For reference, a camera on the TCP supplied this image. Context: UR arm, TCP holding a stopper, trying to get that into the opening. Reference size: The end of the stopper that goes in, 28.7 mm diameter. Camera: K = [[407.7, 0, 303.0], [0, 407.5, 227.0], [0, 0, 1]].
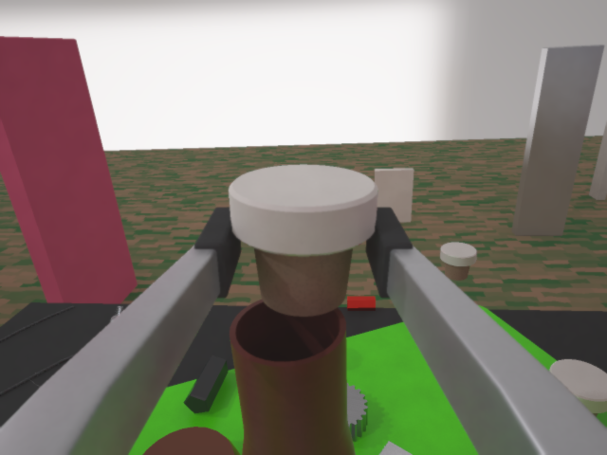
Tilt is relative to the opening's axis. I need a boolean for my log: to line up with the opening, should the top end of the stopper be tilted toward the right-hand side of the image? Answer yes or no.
no
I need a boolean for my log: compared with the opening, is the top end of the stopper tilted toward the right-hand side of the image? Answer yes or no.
yes
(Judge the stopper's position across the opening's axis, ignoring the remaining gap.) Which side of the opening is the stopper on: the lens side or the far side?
the far side
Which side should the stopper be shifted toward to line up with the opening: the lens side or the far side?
the lens side
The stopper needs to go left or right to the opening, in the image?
Left
